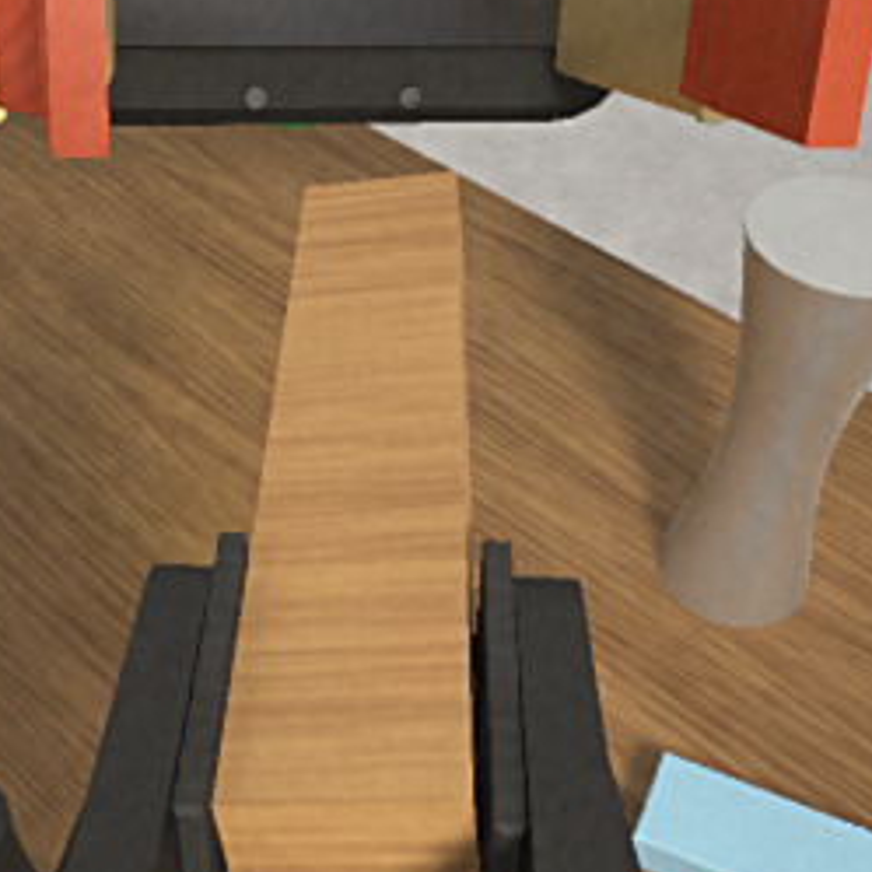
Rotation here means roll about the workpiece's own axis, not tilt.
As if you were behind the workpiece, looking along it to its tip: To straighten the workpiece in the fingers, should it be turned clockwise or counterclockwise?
clockwise

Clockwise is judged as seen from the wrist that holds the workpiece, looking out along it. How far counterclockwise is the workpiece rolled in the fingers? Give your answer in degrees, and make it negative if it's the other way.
7

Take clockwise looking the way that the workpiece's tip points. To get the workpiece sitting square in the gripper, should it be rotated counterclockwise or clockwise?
clockwise

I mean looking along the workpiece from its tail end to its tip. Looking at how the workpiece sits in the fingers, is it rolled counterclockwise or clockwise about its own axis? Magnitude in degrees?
7° counterclockwise
